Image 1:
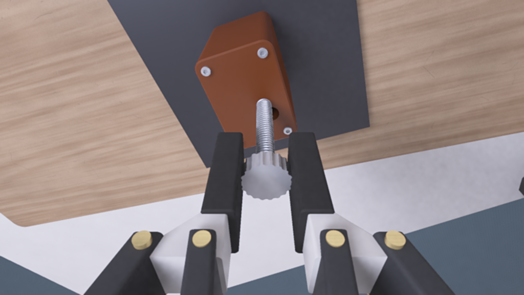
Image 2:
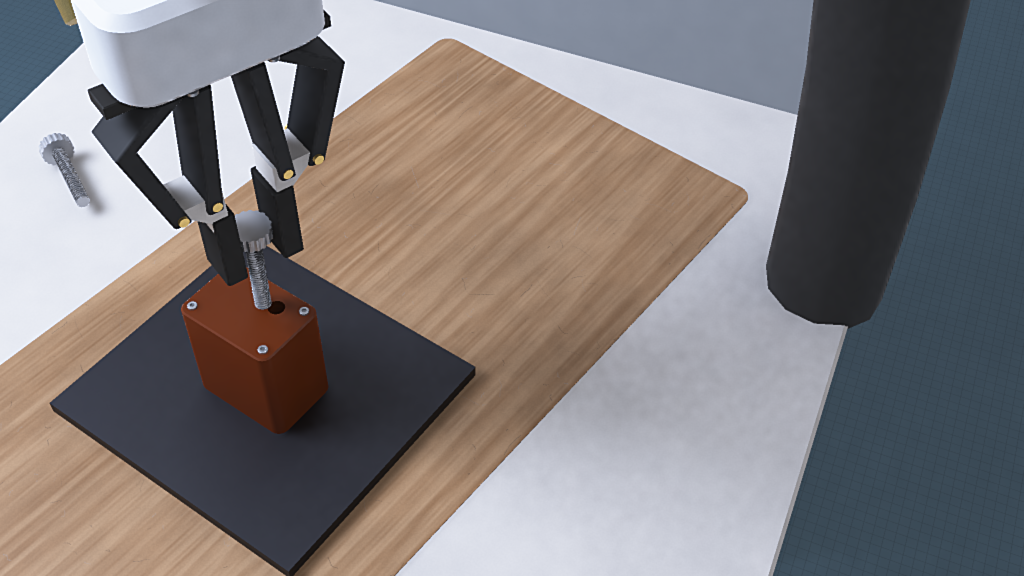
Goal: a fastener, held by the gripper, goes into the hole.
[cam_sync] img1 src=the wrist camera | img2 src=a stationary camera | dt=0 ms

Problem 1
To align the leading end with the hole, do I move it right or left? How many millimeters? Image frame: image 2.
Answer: Right, 5.6 mm

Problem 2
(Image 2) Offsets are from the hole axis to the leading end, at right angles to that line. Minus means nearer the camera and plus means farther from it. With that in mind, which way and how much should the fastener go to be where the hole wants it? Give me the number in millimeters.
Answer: -3.8 mm

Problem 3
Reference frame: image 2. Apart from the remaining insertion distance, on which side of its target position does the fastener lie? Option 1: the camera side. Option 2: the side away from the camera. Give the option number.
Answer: 2

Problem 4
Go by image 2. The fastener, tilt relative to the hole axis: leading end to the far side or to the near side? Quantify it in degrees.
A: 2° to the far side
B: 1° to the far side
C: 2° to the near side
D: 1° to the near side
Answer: A

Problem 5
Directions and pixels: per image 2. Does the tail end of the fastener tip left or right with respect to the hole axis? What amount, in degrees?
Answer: Right, 1°

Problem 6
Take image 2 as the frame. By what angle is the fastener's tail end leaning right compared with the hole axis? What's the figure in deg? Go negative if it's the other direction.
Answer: 1
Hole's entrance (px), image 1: (271, 113)
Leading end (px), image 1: (264, 104)
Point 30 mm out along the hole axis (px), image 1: (273, 148)
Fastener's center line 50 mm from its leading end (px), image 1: (266, 173)
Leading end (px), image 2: (263, 303)
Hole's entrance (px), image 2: (276, 307)
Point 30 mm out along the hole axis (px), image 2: (267, 265)
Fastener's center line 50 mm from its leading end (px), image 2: (250, 233)
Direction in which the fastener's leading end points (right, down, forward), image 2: [-0.05, 0.63, 0.77]
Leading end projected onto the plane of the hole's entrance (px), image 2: (263, 304)
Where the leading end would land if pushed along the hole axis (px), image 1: (264, 104)
